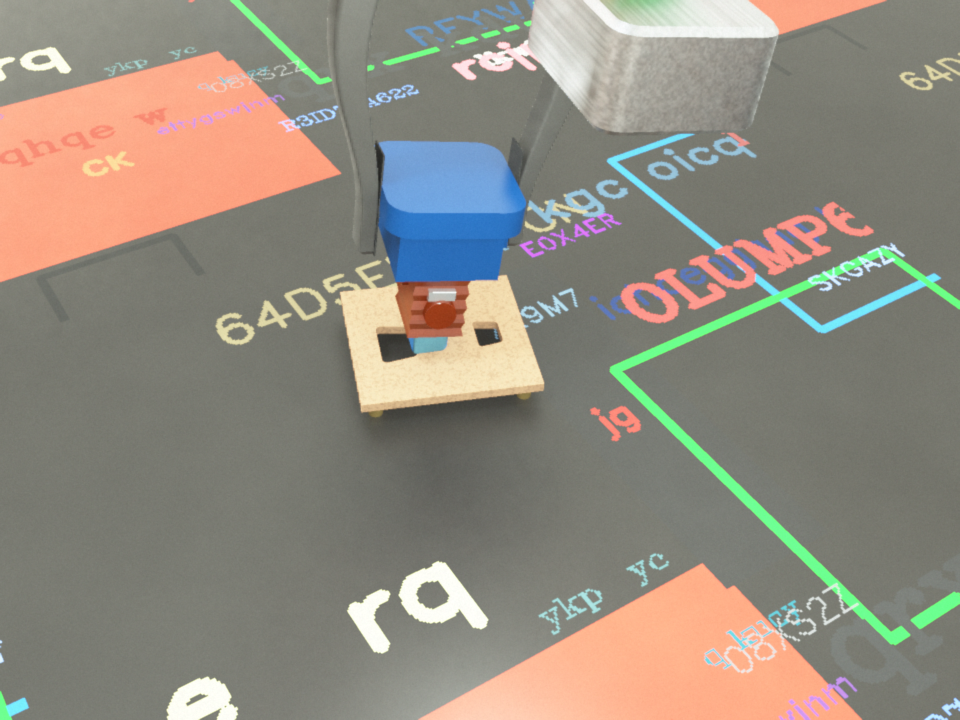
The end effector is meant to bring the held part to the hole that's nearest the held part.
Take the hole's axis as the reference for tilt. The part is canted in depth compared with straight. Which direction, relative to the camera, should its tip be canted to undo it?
Away from the camera
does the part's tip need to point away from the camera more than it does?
yes
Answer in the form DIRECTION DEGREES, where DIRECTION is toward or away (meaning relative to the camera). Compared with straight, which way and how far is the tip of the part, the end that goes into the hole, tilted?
toward 6
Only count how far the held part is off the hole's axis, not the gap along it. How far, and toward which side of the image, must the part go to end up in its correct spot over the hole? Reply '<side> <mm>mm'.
left 10mm
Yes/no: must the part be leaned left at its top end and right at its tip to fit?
yes
